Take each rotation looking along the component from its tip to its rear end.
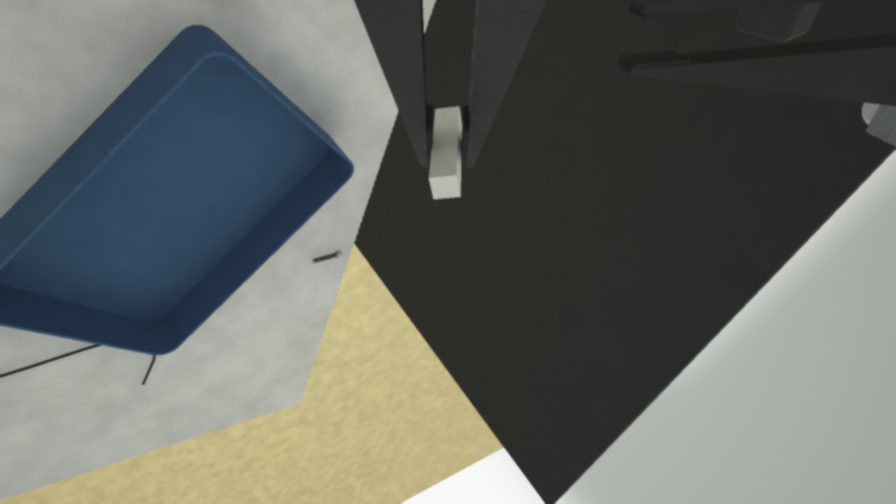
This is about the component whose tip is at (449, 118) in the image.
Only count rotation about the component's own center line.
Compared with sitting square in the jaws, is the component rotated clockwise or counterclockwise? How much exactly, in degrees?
Clockwise, 9.2°
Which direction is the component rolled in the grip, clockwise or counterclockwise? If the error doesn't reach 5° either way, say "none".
Clockwise
